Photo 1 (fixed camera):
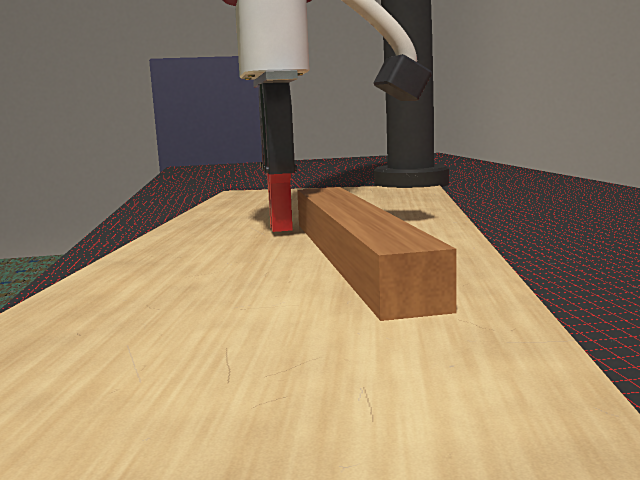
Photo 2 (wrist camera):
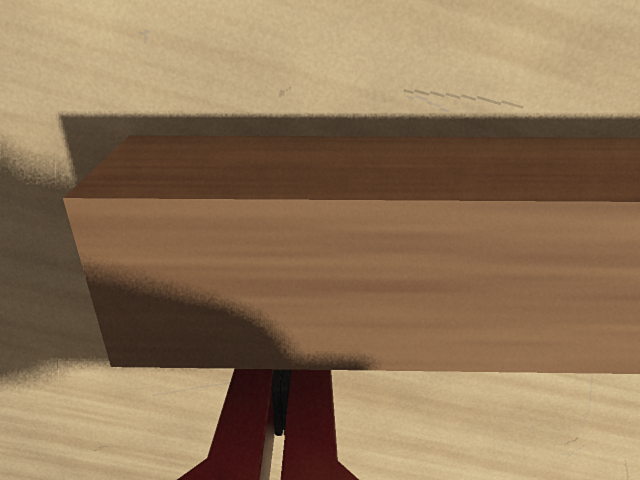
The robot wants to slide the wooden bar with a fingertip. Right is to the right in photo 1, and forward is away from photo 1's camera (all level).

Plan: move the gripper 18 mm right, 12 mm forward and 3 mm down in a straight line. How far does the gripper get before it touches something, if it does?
About 12 mm
